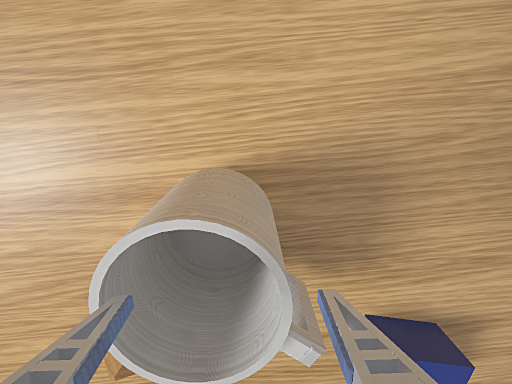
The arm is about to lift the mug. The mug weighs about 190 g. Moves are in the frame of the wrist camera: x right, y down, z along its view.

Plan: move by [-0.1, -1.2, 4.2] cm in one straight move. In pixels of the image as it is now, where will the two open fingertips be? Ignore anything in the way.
[170, 242] and [296, 239]

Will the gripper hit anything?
Yes.

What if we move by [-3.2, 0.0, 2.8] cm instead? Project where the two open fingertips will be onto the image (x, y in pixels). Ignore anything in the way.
[91, 275] and [233, 271]

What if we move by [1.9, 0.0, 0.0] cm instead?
[187, 300] and [370, 295]
